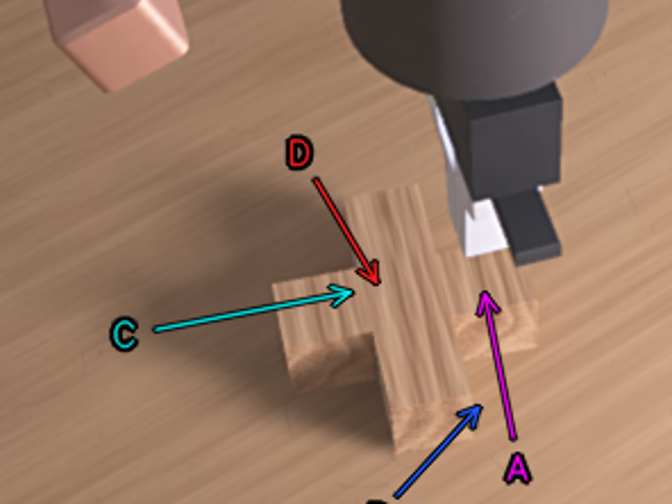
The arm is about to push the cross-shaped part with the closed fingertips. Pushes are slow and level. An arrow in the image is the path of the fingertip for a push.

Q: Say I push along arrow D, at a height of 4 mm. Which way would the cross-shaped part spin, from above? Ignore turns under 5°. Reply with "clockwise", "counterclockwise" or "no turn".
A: no turn
